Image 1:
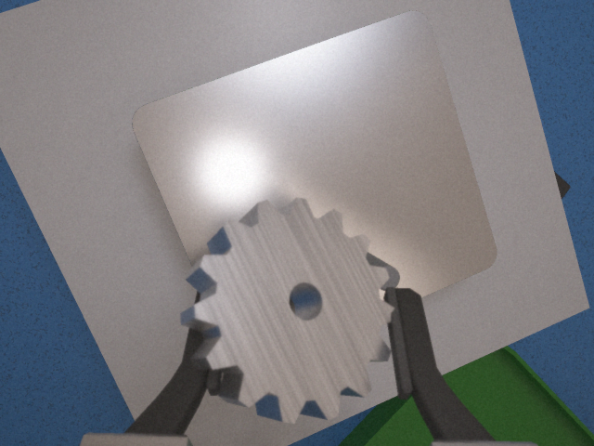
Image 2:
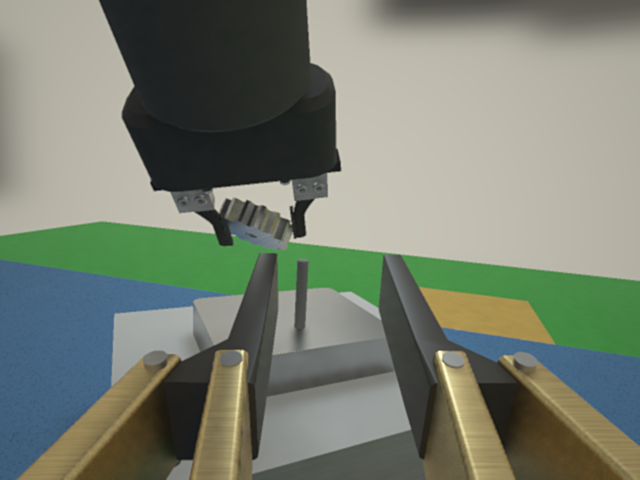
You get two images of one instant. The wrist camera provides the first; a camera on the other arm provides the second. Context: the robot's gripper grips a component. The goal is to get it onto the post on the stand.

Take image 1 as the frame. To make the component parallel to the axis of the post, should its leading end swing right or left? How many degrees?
right, 17.7°
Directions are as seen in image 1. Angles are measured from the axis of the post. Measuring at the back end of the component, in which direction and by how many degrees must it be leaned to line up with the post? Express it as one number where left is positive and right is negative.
+17.7°
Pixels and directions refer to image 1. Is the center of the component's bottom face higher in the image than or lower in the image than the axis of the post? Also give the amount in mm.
lower, 2.0 mm
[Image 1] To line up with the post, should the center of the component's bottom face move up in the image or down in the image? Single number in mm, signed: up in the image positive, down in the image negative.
2.0
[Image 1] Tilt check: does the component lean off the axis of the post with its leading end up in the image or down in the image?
down
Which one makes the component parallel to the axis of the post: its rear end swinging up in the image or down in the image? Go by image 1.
down
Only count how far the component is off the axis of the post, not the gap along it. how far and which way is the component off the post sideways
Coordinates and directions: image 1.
29.2 mm left
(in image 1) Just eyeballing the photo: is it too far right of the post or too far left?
It's too far left.
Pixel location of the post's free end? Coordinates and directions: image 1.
[388, 279]
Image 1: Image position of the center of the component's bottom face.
[280, 309]
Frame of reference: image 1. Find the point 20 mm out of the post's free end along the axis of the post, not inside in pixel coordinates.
[423, 303]
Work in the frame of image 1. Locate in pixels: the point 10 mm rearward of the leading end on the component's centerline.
[300, 302]
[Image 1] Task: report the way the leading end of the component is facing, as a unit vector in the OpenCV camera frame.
[-0.43, 0.30, 0.85]
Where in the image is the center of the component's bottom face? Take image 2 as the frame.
[251, 235]
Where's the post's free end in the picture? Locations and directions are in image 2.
[303, 259]
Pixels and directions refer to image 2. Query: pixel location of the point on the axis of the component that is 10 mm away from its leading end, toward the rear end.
[257, 219]
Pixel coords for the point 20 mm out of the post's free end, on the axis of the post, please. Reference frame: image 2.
[304, 224]
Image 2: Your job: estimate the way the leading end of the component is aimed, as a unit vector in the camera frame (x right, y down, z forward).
[-0.32, 0.91, -0.28]
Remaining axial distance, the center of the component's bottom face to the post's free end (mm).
13.2 mm
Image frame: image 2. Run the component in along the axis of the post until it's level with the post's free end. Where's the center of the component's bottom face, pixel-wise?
[250, 258]
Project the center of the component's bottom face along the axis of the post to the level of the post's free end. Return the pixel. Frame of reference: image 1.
[274, 291]
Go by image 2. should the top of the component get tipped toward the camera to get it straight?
yes
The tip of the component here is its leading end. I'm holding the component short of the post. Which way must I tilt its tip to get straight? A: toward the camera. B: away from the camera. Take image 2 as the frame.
B
